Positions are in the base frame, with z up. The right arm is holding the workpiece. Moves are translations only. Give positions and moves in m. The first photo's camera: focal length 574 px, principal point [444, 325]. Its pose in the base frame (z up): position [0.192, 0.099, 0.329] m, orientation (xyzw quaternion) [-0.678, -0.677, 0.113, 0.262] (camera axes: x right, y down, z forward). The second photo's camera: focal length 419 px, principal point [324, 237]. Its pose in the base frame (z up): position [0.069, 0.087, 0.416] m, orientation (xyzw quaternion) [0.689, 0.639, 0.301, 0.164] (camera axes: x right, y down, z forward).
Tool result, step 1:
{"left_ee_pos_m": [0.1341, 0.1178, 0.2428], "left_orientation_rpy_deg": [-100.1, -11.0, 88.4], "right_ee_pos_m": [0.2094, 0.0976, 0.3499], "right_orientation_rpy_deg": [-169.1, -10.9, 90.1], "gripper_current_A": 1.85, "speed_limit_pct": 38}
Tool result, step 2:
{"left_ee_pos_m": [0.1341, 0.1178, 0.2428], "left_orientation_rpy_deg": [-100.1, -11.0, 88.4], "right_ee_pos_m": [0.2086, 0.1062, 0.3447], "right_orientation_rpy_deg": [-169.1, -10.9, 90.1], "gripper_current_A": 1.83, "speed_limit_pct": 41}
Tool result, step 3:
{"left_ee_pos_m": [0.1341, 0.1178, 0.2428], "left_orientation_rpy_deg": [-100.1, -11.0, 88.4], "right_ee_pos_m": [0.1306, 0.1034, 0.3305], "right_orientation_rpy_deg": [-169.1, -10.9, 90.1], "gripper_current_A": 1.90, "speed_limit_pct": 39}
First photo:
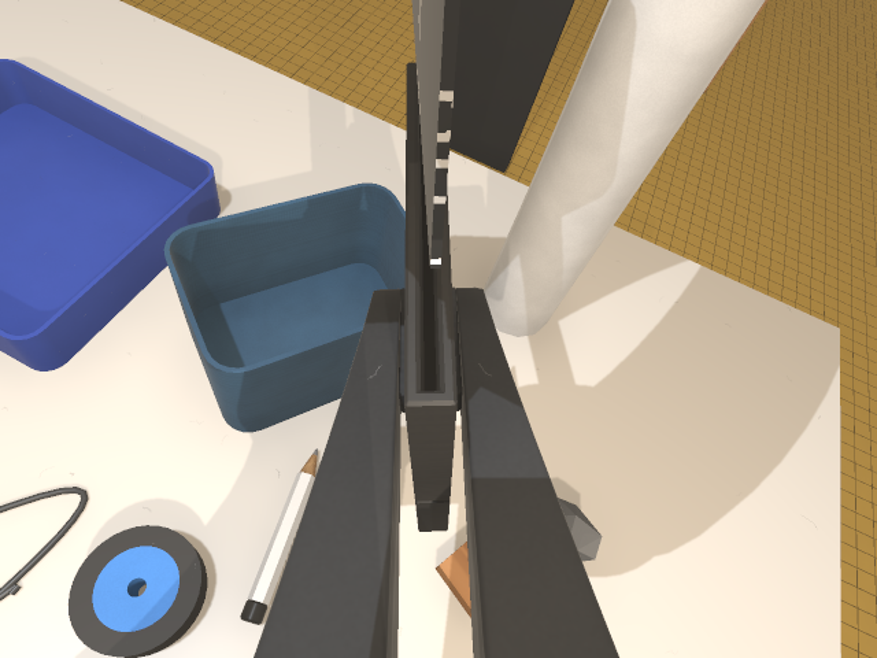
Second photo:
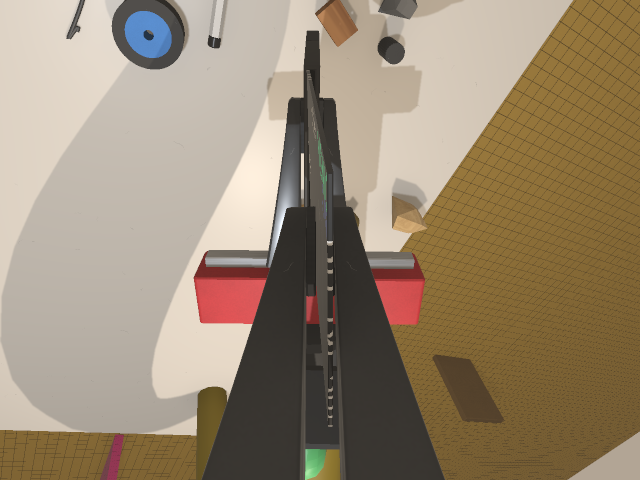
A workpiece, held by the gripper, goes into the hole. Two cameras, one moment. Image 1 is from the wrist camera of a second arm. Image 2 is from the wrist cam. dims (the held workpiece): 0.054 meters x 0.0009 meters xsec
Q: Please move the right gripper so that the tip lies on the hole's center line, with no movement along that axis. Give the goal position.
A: [0.1338, 0.1035, 0.3306]
